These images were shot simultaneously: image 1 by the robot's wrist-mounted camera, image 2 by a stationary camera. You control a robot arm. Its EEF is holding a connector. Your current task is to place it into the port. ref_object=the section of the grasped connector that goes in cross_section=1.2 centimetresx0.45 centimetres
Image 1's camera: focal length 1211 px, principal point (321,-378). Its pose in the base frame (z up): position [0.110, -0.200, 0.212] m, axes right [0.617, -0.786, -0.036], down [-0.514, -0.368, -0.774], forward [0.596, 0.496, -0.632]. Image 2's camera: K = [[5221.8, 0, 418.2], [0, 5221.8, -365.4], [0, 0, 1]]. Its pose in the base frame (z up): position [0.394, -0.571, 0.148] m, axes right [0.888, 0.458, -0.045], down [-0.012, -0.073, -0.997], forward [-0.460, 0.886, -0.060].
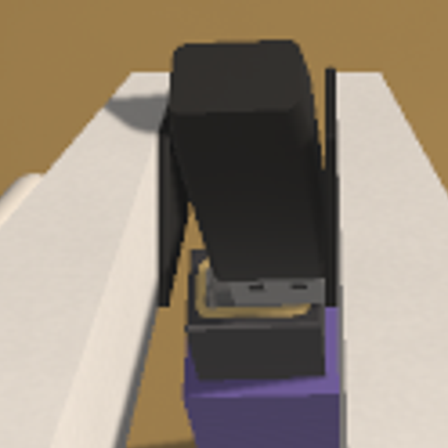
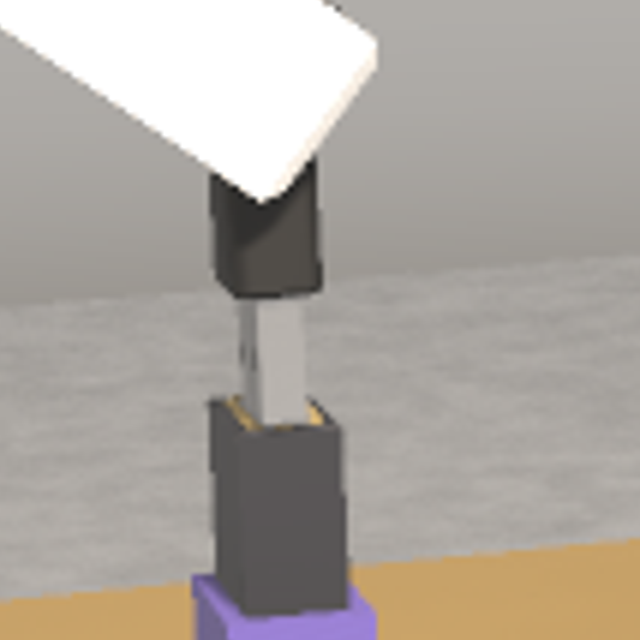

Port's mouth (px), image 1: (254,285)
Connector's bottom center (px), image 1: (282,286)
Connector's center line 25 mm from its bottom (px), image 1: (262,196)
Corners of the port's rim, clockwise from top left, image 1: (206,266), (302,263), (302,305), (204,308)
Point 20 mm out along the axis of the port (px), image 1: (242,214)
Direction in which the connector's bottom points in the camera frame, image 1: [0.07, 0.77, 0.64]
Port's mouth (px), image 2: (273,411)
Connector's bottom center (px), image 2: (276,415)
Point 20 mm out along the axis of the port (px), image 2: (263,200)
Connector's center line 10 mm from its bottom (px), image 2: (269,308)
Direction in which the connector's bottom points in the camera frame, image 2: [0.06, 1.00, 0.02]
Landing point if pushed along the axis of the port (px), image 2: (276,419)
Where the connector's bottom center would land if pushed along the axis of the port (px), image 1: (282,288)
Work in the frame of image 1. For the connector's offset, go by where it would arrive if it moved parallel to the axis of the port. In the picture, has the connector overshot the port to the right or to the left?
It has overshot to the right.
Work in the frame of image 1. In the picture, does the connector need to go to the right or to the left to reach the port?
It needs to go to the left.
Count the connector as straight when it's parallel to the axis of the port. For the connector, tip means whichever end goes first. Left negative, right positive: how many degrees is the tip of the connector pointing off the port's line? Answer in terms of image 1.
2.2°
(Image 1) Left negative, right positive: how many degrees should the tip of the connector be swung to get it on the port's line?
-2.2°
